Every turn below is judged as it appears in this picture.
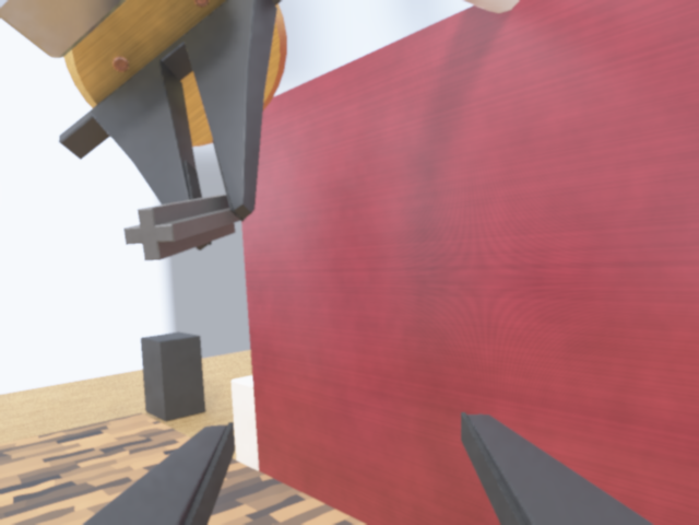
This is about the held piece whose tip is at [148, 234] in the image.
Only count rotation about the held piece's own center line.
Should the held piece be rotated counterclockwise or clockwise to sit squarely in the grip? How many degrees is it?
30 degrees counterclockwise
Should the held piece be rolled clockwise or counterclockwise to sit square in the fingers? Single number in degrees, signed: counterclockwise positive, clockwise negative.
30
